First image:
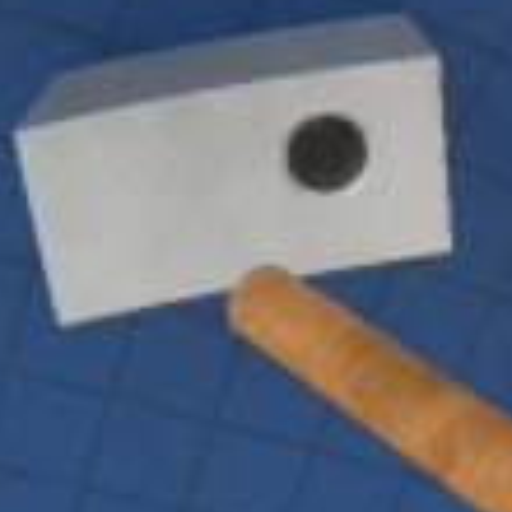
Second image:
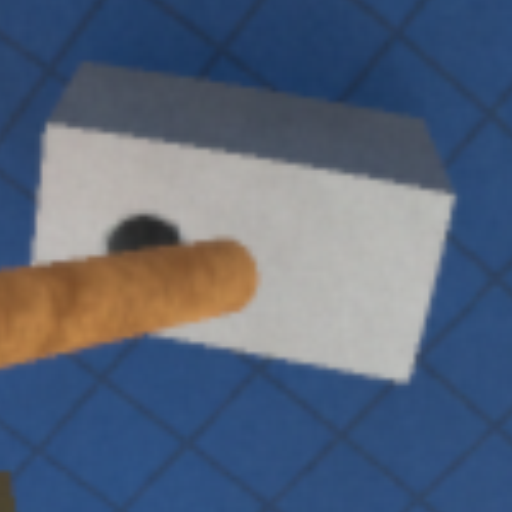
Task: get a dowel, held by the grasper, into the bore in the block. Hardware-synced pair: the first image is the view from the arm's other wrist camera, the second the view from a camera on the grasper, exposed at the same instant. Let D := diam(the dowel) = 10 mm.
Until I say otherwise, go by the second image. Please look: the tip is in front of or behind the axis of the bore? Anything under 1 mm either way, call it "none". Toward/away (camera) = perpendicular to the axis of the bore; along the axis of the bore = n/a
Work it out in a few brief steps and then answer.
The second image: tip at (225, 275), bore at (144, 254)
The first image: tip at (260, 299), bore at (328, 157)
Let g be the gap along the axis, d the offset away from the second image's camera, and s the offset to the right in the second image
s ≈ 12.0 mm
In the second image it looks 0.0 mm out along the axis: 0.38 g + 0.92 d - 0.07 s = 0.0
In the first image it looks 15.8 mm out along the axis: 0.29 g - 0.95 d - 0.12 s = 15.8
Solving: g = 26.5 mm, d = -10.0 mm
Final answer: In front
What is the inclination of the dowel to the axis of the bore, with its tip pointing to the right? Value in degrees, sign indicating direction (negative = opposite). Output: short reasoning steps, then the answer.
Tip at (225, 275)
30 mm back along its center line: (90, 301)
If it were straight, that would be at (214, 381)
The difference has a component of 137.0 px to the left
At about 8.87 px/mm, that's 137.0 / 8.87 = 15.4 mm
Its back end leans asin(15.4 / 30) = 31° that way, so its tip points to the right
Final answer: 31
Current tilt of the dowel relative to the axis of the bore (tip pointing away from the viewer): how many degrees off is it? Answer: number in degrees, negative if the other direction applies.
10
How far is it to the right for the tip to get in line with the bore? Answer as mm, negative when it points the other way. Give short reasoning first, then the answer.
Tip at (225, 275), bore at (144, 254)
Gap along the axis ≈ 26.5 mm
Pushed straight in, it lands at (231, 207)
Its miss has a component of 77.8 px to the right
Scale that way ≈ 6.48 px/mm
Offset = 77.8 / 6.48 = 12.0 mm
Final answer: -12.0
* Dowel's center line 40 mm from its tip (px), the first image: (460, 439)
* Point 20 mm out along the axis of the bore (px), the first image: (337, 197)
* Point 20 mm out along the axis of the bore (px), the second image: (130, 307)
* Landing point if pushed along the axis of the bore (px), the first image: (257, 232)
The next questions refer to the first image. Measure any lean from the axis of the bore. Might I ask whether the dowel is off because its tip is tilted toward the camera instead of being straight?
Yes
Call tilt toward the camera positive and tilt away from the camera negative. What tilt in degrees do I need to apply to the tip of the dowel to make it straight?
-10°
